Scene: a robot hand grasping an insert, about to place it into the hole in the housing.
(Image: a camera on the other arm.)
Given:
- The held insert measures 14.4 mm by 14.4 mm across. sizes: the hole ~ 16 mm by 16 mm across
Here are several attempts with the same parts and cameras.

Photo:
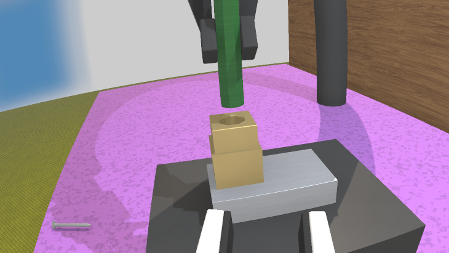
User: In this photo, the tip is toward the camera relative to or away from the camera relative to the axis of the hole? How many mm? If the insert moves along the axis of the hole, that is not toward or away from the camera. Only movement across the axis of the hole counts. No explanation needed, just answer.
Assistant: away, 1.0 mm

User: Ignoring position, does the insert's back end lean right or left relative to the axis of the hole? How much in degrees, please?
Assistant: 0 deg

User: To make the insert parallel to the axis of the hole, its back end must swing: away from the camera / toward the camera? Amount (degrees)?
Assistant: 0 deg

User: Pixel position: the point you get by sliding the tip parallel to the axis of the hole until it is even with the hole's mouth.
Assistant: [233, 119]

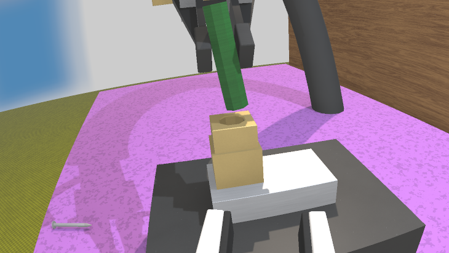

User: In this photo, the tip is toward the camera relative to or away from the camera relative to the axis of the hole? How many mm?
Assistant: away, 1.7 mm

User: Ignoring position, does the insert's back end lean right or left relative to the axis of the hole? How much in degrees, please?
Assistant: left, 8 deg

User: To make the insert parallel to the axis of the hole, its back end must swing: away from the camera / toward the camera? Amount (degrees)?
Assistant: away, 1 deg

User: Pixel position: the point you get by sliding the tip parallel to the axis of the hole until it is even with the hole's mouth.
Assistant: [237, 118]

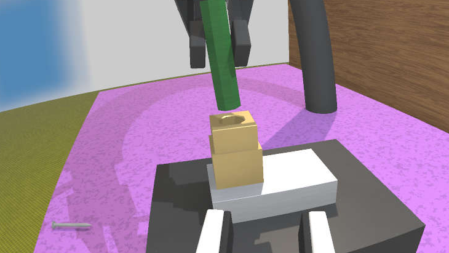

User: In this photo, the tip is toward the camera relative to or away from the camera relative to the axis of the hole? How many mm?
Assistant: toward, 4.4 mm

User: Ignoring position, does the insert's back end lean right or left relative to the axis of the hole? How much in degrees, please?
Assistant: left, 5 deg

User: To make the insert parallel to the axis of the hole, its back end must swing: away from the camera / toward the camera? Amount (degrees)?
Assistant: away, 1 deg

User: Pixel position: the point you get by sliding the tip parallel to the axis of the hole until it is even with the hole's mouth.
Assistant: [230, 122]

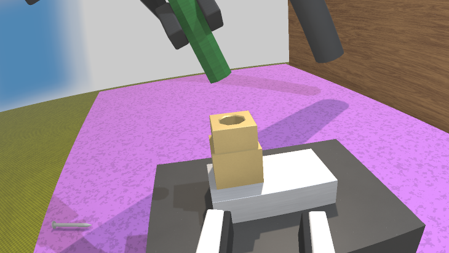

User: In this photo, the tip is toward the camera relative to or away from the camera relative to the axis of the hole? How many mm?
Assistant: toward, 2.1 mm

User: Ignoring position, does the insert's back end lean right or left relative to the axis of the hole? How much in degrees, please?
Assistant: left, 22 deg

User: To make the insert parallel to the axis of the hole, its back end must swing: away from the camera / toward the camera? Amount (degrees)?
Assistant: away, 2 deg

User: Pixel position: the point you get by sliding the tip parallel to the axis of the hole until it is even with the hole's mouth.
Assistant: [224, 121]

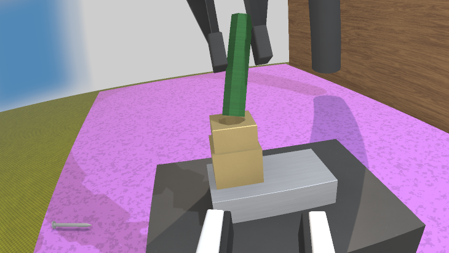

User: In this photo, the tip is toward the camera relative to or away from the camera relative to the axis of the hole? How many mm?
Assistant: toward, 1.4 mm

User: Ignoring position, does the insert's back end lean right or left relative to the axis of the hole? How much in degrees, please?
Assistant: right, 9 deg

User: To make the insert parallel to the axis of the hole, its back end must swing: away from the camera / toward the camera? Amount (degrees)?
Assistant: toward, 20 deg

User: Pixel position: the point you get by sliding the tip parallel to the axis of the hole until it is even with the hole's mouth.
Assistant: [233, 120]

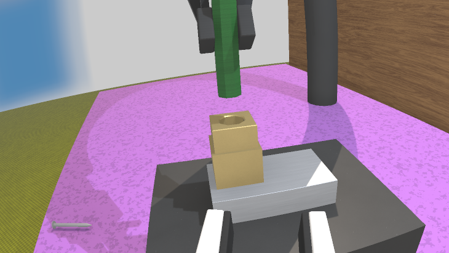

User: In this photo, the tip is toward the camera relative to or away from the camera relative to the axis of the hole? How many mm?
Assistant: 0.0 mm

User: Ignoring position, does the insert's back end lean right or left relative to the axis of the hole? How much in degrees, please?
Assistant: 0 deg

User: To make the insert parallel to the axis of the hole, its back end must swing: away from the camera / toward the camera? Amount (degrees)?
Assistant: 0 deg

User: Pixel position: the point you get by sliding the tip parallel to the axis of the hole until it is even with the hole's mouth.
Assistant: [231, 119]

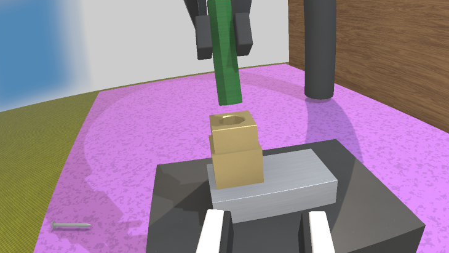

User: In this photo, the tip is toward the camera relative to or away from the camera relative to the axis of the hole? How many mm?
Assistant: toward, 3.8 mm

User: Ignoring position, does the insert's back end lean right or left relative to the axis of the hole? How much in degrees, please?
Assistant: left, 3 deg

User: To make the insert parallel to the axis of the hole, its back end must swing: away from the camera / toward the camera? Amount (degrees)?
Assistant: toward, 13 deg

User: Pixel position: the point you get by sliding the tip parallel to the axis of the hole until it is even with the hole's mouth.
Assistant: [232, 121]

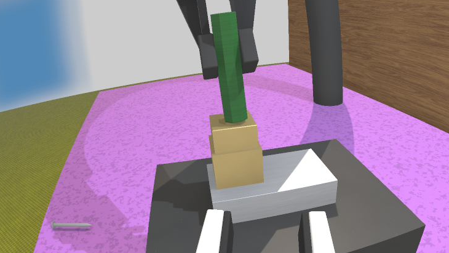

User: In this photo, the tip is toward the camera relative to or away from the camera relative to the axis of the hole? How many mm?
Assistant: toward, 4.3 mm

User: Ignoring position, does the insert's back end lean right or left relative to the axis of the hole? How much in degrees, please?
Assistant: left, 3 deg

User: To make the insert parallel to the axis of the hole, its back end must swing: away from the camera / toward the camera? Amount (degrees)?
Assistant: 0 deg

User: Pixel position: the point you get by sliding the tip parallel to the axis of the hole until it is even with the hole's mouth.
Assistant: [236, 121]
